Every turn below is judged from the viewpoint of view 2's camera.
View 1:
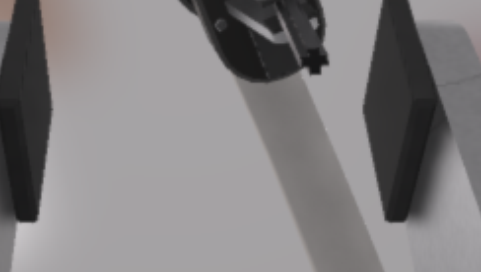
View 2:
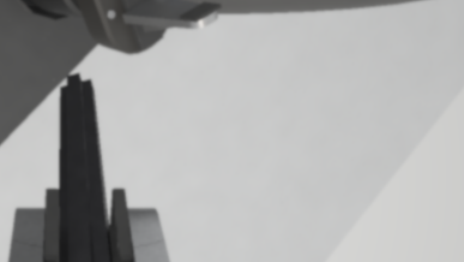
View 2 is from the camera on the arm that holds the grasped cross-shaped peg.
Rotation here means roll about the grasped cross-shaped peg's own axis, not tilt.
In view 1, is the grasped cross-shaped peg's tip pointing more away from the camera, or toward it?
toward
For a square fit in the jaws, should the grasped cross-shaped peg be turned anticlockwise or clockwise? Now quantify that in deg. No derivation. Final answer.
16° clockwise
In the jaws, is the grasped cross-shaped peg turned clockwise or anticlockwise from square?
anticlockwise
